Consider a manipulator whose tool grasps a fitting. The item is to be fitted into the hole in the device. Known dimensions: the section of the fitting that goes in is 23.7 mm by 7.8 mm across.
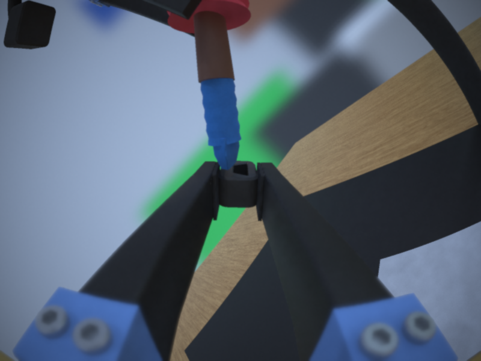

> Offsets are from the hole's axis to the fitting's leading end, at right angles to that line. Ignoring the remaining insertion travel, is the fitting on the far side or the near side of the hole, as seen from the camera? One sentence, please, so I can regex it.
It is on the near side.
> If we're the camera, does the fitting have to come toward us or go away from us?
away from us
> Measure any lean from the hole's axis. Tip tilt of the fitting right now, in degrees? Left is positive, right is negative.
-7.7°
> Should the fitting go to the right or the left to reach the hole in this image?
The right
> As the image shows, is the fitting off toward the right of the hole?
No
